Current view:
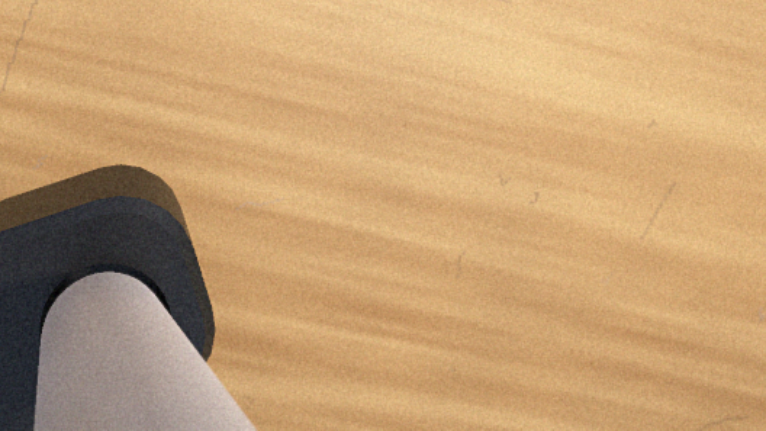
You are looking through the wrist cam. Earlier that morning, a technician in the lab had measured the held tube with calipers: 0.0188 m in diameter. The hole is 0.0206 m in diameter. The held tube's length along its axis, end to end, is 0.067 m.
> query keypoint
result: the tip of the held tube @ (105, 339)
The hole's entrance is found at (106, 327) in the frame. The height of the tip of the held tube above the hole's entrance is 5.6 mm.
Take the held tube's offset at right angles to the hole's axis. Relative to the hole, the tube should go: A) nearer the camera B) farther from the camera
B
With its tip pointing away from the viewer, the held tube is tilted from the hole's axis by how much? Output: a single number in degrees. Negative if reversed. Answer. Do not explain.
15
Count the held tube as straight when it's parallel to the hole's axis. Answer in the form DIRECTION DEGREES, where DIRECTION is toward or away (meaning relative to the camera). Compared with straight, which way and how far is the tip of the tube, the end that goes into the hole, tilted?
away 15
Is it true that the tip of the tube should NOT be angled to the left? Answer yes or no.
yes
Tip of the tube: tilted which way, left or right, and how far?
5° to the left
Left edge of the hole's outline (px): (39, 327)
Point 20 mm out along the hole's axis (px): (102, 413)
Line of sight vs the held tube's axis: 16°
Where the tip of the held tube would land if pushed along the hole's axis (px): (106, 319)
